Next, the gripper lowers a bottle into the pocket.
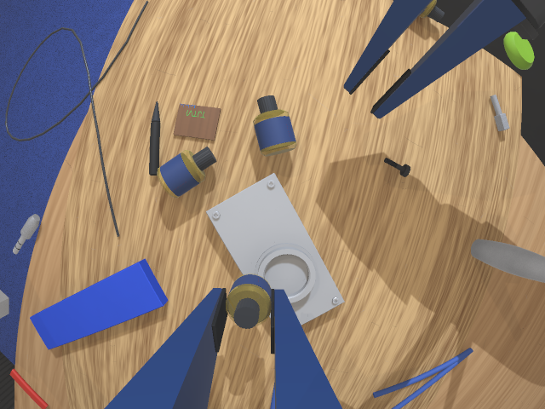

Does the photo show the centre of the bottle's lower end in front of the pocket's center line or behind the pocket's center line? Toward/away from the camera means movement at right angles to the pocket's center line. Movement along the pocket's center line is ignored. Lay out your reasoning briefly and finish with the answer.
Leading end at [251, 291], pocket at [286, 277]
Gap along the axis ≈ 12.5 mm
Pushed straight in, it lands at [252, 284]
Its miss has a component of 6.1 px away from the viewer
Scale that way ≈ 1.41 px/mm
Offset = 6.1 / 1.41 = 4.3 mm
=> behind

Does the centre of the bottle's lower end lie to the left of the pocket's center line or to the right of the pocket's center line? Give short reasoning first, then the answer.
Leading end at [251, 291], pocket at [286, 277]
Gap along the axis ≈ 12.5 mm
Pushed straight in, it lands at [252, 284]
Its miss has a component of 34.8 px to the left
Scale that way ≈ 1.51 px/mm
Offset = 34.8 / 1.51 = 23.0 mm
=> left

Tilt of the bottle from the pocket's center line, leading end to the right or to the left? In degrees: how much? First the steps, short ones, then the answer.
Leading end at [251, 291]
30 mm back along its center line: [247, 310]
If it were straight, that would be at [248, 312]
The difference has a component of 1.4 px to the left
At about 1.91 px/mm, that's 1.4 / 1.91 = 0.7 mm
Its tail end leans asin(0.7 / 30) = 1° that way, so its leading end points to the right
=> right, 1 degree
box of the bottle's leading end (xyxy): [235, 275, 268, 306]
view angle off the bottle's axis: 21 degrees
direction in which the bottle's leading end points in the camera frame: [0.00, -0.04, 1.00]
